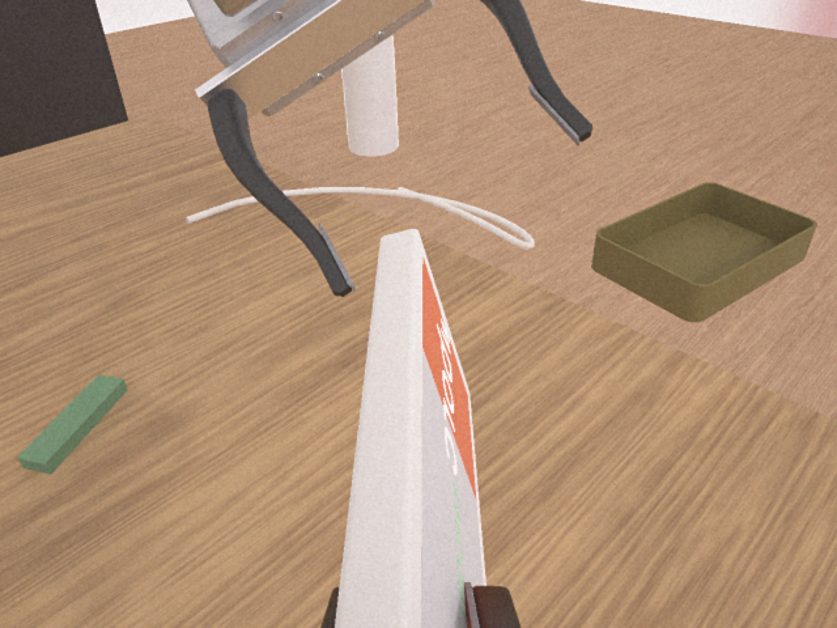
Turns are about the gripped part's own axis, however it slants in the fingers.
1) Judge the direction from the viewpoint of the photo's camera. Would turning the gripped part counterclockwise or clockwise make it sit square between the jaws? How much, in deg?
15.9° clockwise
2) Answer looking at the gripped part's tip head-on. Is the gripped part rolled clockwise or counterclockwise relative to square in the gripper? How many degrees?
15.9° clockwise
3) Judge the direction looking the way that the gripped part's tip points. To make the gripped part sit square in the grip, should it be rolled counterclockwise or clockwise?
clockwise
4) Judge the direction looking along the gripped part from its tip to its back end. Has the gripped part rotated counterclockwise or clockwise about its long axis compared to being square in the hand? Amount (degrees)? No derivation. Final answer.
15.9° clockwise
